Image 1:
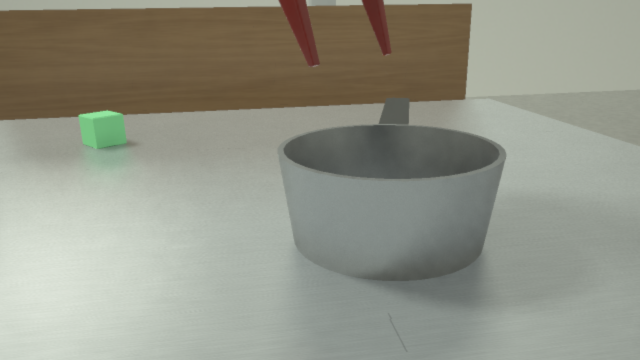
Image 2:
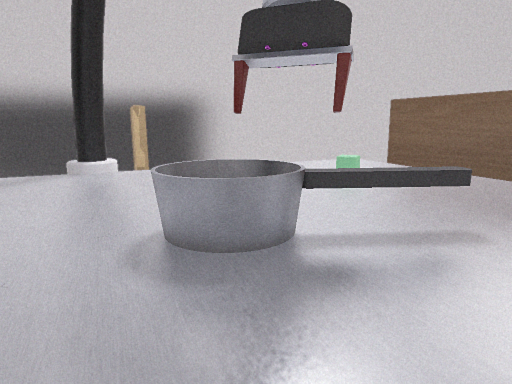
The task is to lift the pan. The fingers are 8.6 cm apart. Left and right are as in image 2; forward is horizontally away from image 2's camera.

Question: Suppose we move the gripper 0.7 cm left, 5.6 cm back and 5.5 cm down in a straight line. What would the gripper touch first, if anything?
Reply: Nothing
